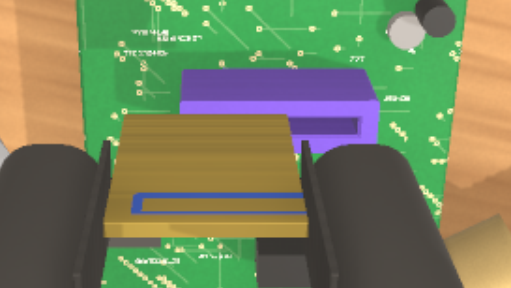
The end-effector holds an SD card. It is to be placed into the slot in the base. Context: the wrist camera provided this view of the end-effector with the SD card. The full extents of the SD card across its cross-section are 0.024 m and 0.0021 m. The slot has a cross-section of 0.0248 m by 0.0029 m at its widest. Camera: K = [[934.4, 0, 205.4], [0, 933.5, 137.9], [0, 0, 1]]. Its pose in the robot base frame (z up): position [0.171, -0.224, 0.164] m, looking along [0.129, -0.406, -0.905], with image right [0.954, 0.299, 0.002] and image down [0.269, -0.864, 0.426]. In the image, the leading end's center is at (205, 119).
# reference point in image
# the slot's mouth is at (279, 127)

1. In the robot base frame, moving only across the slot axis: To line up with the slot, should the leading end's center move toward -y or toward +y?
-y
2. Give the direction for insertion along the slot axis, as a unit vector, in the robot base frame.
[0.00, 0.00, -1.00]
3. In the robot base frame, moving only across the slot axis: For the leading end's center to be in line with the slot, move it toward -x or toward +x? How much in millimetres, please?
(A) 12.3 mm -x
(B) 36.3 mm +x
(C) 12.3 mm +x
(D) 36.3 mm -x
C
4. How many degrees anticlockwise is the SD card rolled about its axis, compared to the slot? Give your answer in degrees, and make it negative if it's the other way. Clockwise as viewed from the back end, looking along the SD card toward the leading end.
0
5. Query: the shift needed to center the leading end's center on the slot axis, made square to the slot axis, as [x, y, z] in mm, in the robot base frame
[12.3, -0.8, 0.0]
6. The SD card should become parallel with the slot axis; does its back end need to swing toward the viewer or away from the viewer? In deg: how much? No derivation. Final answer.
0°
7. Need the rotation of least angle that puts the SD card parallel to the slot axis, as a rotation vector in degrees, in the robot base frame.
[0, 0, 0]
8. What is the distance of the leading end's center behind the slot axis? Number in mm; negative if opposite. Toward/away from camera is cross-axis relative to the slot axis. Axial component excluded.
-5.6
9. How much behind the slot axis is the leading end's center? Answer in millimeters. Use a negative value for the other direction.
-5.6
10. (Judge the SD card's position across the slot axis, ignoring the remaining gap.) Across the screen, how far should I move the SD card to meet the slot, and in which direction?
11.0 mm to the right
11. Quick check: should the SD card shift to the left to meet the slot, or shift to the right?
It should shift to the right.
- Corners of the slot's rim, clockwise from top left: (200, 119), (358, 118), (357, 135), (200, 135)
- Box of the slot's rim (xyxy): [200, 118, 358, 135]
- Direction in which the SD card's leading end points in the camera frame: [0.00, -0.43, 0.90]
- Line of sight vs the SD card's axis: 24°
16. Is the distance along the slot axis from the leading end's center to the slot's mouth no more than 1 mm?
No
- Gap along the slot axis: 6.9 mm
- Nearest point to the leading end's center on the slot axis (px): (282, 146)
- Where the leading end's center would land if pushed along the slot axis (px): (205, 101)
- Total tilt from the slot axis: 0°
